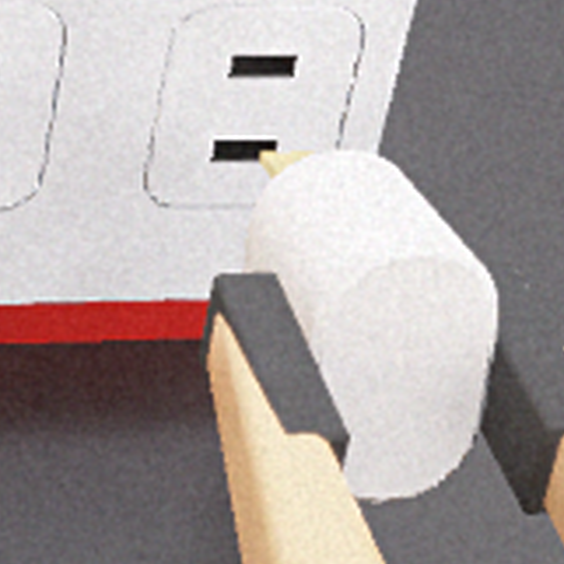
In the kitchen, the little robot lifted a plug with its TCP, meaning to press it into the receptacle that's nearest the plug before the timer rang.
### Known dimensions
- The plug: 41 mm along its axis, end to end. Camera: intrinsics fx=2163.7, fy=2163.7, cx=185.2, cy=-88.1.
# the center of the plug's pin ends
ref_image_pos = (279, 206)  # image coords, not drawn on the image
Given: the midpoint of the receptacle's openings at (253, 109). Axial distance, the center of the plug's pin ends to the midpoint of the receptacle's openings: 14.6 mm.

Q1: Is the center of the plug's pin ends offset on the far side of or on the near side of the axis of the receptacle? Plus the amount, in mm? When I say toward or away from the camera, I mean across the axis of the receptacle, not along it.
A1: Far side, 3 mm

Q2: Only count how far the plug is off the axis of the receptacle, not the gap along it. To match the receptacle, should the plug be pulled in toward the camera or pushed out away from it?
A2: Pulled in
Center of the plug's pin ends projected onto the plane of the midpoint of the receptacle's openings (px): (248, 131)

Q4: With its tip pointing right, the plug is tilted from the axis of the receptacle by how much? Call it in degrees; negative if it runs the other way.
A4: -7
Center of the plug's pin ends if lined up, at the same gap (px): (285, 183)

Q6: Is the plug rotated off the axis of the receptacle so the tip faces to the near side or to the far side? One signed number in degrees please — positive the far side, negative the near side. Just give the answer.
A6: 12

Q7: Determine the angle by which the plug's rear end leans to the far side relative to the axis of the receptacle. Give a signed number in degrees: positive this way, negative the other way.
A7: -12
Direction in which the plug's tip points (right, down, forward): [-0.26, -0.29, 0.92]
